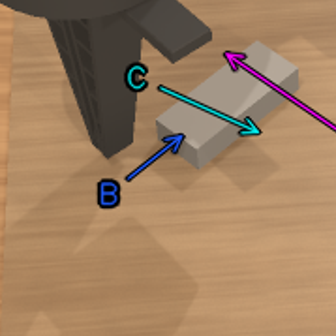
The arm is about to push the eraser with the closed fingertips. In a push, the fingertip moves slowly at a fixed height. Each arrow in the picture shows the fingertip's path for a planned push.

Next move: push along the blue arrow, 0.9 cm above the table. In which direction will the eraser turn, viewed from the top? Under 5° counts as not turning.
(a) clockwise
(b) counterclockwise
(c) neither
c
